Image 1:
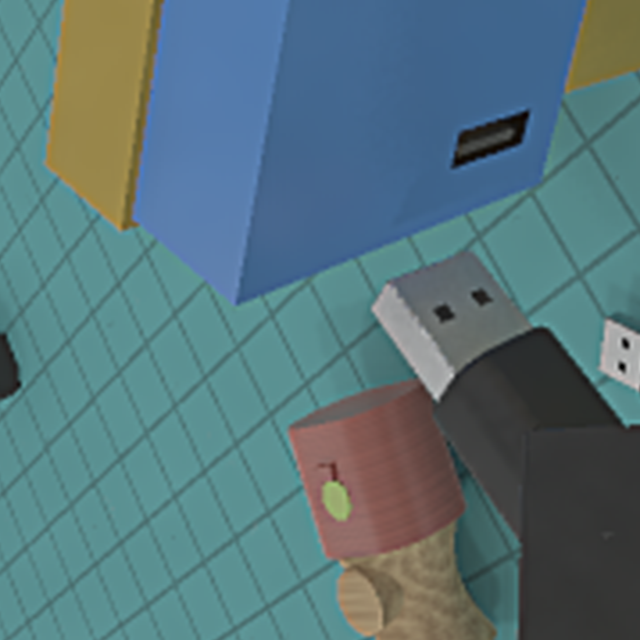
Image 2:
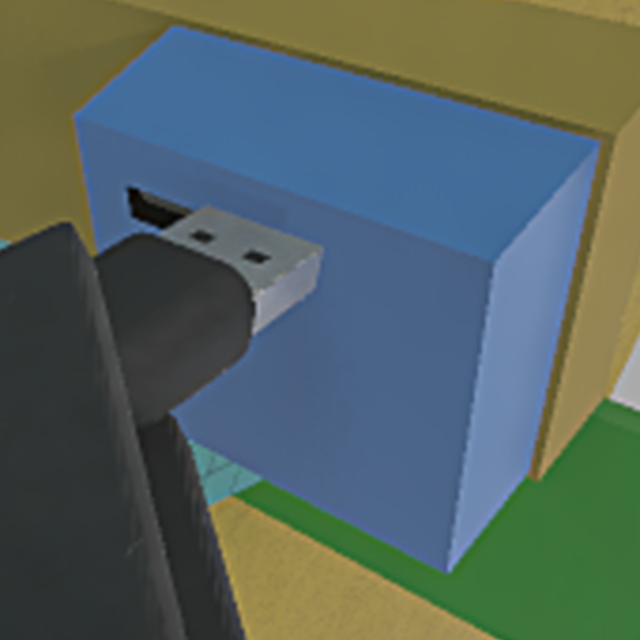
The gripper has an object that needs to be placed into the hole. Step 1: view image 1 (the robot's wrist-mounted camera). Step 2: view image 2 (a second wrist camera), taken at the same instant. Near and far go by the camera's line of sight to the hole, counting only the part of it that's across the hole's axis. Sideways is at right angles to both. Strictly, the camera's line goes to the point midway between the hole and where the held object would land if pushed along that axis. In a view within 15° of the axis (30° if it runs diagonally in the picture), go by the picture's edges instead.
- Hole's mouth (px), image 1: [492, 138]
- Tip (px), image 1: [422, 277]
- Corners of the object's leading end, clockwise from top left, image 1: [386, 279], [472, 247], [454, 274], [369, 308]
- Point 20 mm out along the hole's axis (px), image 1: [625, 221]
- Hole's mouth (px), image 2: [175, 219]
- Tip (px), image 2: [259, 246]
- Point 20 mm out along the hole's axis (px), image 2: [53, 338]
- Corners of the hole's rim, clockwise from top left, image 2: [125, 184], [223, 221], [225, 255], [130, 217]
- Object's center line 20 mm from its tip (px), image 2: [128, 333]
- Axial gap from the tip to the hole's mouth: 7 mm
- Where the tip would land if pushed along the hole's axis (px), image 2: [303, 200]
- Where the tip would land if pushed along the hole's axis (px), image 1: [378, 244]
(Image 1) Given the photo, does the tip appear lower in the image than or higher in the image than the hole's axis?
Lower
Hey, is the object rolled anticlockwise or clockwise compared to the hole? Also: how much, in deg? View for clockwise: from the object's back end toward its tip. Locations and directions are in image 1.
Clockwise, 1°
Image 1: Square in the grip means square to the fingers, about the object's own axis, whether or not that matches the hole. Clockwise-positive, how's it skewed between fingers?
+17°
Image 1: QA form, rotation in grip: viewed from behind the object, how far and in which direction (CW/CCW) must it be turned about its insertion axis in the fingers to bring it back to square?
17° CCW
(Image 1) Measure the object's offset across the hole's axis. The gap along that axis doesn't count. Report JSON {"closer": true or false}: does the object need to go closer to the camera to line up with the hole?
{"closer": false}
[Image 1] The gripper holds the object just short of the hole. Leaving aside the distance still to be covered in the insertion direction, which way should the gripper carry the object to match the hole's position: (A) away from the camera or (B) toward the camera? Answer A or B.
A
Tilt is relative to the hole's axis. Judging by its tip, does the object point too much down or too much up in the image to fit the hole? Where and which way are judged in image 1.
up
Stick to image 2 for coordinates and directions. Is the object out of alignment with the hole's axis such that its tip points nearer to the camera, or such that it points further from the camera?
Further
